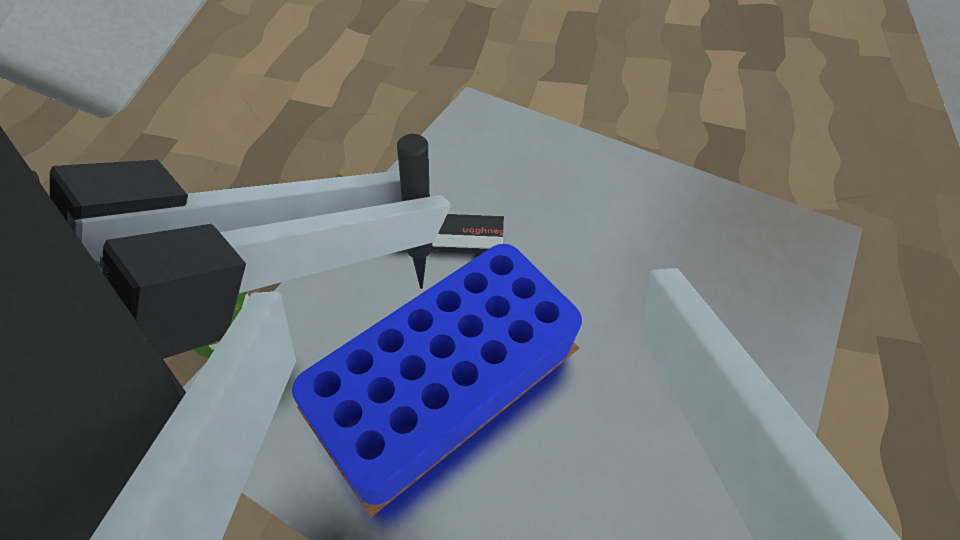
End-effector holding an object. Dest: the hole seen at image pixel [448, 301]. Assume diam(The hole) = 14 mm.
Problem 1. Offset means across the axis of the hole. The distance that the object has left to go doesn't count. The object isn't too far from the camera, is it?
No, it isn't.
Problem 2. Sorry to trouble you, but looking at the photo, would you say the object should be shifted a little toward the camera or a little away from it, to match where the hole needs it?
away
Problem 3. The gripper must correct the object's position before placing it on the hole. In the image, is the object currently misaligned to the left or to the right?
To the left
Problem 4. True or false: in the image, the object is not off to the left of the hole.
False
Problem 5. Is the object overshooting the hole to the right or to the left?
left
